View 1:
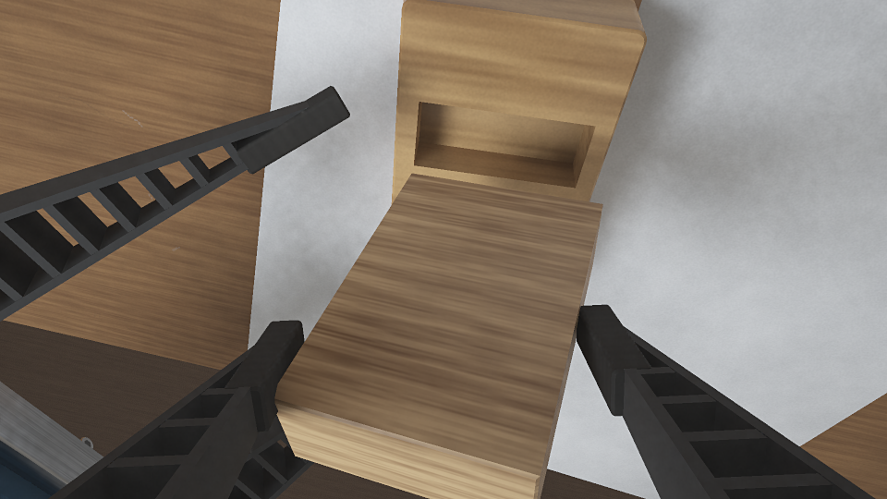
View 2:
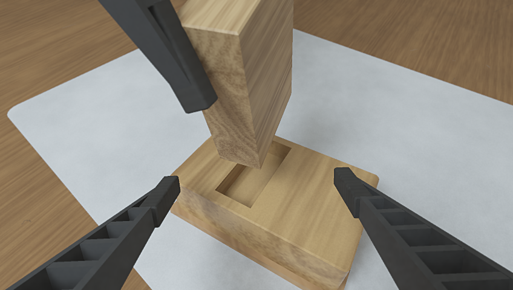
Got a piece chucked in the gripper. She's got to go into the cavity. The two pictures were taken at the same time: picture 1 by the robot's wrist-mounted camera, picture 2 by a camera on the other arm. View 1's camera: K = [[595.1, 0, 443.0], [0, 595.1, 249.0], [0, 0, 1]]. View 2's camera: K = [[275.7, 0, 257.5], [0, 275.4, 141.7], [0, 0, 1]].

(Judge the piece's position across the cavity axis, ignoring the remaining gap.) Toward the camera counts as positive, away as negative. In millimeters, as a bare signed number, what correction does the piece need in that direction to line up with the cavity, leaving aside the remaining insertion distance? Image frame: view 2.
1.1
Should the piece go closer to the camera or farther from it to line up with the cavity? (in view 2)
Closer
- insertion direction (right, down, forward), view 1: [0.09, -0.69, 0.71]
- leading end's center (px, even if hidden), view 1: (503, 218)
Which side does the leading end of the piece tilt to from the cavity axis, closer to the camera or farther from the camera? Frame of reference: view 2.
farther
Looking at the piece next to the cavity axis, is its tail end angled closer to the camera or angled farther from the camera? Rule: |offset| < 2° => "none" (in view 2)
closer
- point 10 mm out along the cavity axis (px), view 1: (499, 168)
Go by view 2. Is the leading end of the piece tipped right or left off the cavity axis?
right
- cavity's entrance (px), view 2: (256, 167)
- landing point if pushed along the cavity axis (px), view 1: (505, 147)
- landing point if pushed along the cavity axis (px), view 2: (257, 165)
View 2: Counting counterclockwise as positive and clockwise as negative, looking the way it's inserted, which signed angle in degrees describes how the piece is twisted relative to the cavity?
8.9°
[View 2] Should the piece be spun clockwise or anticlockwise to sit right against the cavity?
clockwise
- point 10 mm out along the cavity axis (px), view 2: (256, 154)
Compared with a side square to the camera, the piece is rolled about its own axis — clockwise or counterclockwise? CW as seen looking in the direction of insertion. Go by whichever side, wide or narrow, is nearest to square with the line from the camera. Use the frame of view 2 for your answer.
clockwise
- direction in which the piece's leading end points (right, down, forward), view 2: [0.08, 0.55, 0.83]
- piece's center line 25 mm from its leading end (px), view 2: (253, 86)
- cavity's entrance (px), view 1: (500, 146)
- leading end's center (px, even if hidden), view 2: (258, 124)
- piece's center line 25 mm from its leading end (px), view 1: (472, 291)
